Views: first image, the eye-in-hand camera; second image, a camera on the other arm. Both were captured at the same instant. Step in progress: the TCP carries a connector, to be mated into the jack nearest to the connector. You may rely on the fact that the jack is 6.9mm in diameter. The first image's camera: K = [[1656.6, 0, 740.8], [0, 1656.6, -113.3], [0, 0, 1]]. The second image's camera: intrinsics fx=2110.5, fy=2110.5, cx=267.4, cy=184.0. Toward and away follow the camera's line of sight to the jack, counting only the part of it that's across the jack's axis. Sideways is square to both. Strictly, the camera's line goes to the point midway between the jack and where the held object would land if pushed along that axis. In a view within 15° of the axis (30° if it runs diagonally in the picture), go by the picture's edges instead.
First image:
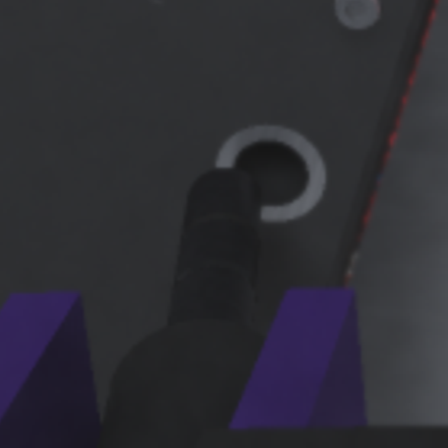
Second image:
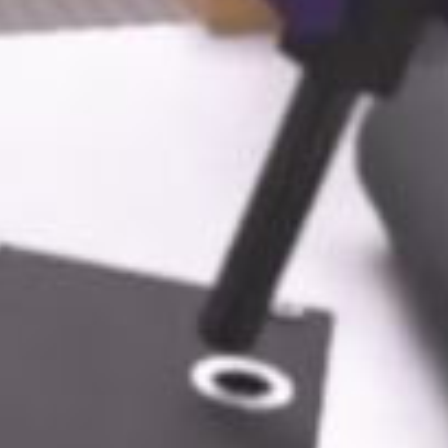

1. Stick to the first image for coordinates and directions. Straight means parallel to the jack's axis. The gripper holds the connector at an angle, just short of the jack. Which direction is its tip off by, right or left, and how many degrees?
Left, 10.1 degrees

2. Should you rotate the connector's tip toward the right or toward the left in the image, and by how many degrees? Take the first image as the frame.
Toward the right, 10.1°

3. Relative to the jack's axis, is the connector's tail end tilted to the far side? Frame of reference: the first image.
No
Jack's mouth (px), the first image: (270, 173)
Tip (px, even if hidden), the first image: (225, 194)
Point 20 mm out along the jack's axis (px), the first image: (209, 298)
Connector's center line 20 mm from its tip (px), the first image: (211, 319)
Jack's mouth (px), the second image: (242, 383)
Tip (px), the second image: (220, 344)
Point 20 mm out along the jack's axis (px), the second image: (279, 199)
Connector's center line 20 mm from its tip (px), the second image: (296, 164)
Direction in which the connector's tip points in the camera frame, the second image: [-0.37, 0.89, 0.26]
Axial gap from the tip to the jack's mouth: 4.0 mm
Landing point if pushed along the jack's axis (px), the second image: (213, 380)
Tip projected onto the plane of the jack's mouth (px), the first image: (237, 172)

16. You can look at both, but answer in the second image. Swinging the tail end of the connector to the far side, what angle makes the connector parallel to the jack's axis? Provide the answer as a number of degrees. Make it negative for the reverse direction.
-4.7

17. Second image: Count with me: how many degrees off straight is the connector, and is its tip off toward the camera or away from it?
4.7 degrees, toward the camera.
